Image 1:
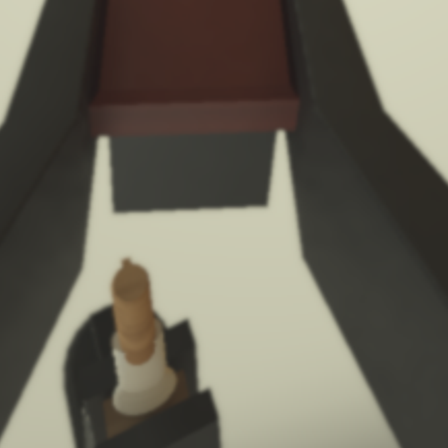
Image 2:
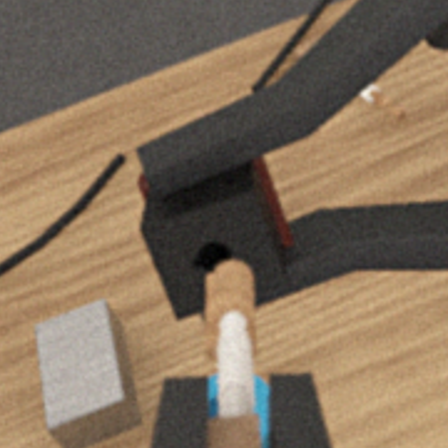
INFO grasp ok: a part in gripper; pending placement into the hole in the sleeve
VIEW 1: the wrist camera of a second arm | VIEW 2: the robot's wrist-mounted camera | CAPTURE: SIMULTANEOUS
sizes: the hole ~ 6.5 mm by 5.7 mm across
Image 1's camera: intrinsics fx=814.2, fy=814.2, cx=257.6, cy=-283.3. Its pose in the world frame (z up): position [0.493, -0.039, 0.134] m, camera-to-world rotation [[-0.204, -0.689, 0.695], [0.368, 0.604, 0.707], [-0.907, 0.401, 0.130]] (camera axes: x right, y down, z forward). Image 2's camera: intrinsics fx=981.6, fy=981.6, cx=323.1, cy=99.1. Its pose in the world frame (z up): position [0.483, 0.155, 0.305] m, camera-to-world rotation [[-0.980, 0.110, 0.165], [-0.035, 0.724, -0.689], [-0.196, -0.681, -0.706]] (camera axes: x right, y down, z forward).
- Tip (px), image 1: (130, 282)
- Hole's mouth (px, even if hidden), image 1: (190, 129)
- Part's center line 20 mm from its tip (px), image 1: (139, 347)
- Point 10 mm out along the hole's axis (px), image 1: (189, 173)
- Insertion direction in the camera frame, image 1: [0.06, -0.85, -0.52]
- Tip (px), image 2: (232, 275)
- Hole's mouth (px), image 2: (214, 257)
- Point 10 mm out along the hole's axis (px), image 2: (213, 285)
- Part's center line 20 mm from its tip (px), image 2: (235, 357)
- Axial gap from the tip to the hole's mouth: 25.3 mm
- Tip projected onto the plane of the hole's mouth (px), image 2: (232, 205)
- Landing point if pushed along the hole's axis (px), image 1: (125, 178)
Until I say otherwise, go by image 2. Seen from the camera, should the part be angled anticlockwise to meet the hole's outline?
Yes
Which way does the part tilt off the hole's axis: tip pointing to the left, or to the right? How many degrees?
1 deg left
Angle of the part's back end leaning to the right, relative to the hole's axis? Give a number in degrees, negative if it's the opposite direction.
+1
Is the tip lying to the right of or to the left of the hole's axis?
Right
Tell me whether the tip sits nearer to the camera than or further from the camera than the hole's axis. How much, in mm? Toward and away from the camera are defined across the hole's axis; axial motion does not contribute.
9.3 mm nearer
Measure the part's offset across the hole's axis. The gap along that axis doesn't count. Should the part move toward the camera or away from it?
away
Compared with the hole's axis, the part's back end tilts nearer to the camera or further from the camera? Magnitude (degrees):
3 deg further
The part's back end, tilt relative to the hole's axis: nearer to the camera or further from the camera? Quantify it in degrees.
3 deg further
